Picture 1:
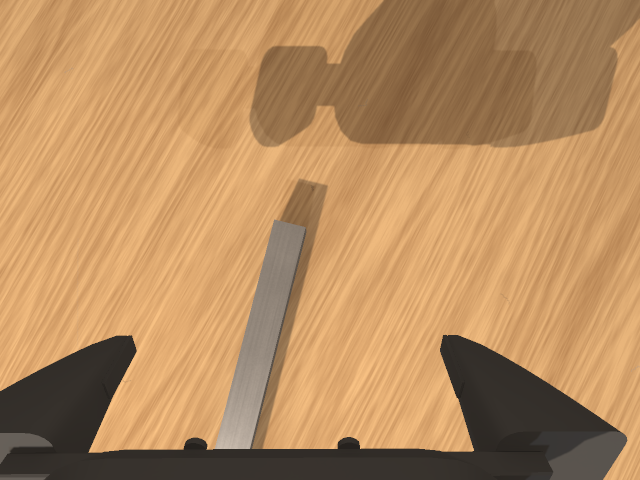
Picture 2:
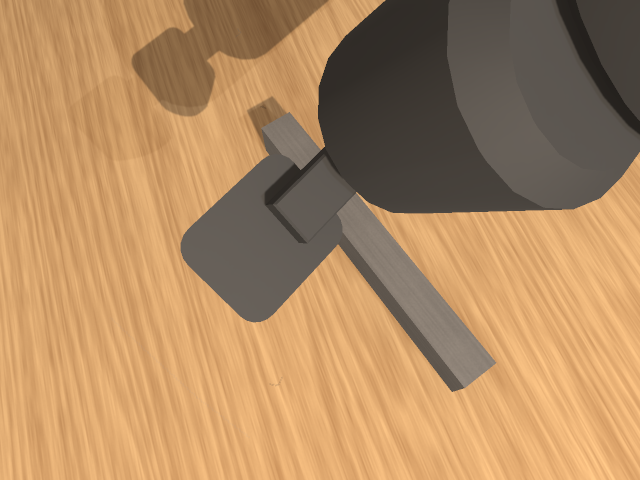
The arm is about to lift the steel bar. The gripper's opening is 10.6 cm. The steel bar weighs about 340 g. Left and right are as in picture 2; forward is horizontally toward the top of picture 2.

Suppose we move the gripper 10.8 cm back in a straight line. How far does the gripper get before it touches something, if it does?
All the way
